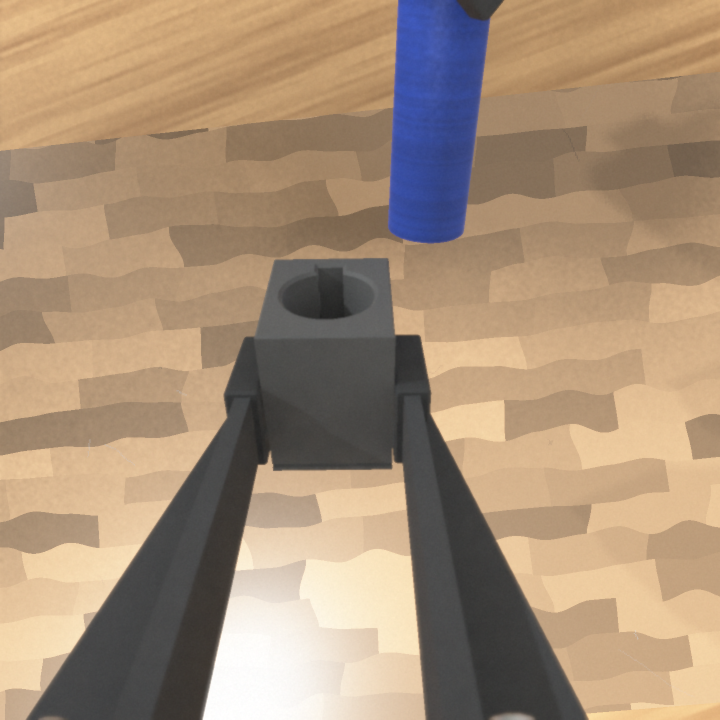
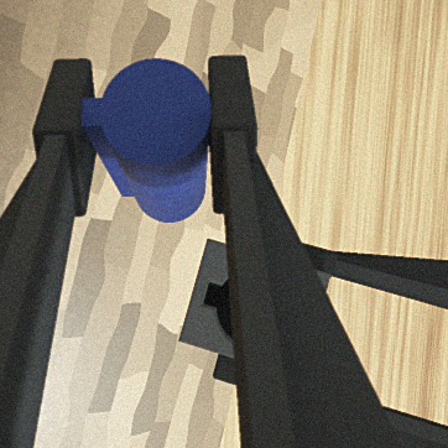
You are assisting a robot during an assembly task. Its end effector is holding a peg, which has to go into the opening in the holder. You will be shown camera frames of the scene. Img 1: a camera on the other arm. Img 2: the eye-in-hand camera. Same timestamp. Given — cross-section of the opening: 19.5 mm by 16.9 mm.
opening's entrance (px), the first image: (328, 292)
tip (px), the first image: (425, 227)
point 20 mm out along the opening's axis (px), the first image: (322, 184)
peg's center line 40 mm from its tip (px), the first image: (444, 10)
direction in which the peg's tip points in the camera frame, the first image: [-0.01, 0.81, 0.58]
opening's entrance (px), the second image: (255, 307)
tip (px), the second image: (169, 186)
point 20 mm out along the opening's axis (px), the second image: (263, 308)
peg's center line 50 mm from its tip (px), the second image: (158, 128)
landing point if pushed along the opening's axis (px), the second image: (169, 187)
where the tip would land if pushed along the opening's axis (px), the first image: (425, 233)

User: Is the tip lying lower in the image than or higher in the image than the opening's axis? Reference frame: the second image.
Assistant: higher

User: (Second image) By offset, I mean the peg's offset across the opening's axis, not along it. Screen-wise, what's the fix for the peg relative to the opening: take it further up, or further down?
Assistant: Take it further down on the screen.

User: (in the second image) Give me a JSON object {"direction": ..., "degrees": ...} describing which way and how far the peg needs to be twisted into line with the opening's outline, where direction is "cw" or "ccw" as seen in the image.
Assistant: {"direction": "cw", "degrees": 17}

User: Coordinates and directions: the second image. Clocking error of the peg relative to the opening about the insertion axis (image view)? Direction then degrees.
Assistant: CCW 17 deg

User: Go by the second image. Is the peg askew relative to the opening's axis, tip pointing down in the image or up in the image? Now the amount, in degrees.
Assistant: down, 2°

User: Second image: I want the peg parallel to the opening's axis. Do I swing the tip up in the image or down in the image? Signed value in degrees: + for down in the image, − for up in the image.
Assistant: -2
